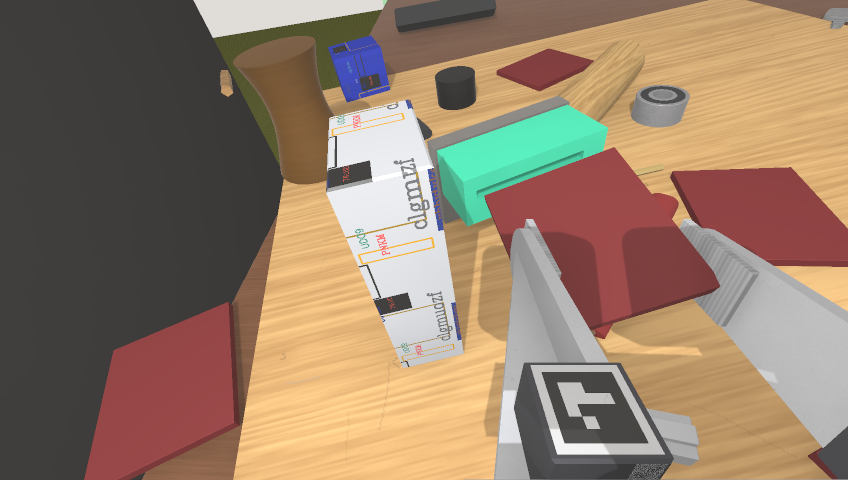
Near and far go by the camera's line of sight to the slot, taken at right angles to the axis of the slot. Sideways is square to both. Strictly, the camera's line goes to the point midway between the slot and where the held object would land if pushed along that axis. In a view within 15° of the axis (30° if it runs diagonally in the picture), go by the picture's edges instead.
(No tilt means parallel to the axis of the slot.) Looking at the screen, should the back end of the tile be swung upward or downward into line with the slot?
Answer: upward
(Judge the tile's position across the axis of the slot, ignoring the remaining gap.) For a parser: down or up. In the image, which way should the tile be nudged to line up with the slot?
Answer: down
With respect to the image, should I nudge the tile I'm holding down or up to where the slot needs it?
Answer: down
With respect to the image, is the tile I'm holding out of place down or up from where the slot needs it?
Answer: up
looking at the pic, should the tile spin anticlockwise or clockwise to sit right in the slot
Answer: clockwise
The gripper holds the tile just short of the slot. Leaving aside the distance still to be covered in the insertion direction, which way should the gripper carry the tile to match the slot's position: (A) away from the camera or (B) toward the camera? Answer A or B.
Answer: A
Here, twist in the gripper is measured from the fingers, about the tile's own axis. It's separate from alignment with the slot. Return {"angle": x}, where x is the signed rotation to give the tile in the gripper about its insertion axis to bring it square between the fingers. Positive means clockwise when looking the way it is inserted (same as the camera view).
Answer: {"angle": 18}
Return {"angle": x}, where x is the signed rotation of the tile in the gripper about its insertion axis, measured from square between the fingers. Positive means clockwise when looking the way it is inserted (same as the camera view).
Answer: {"angle": -18}
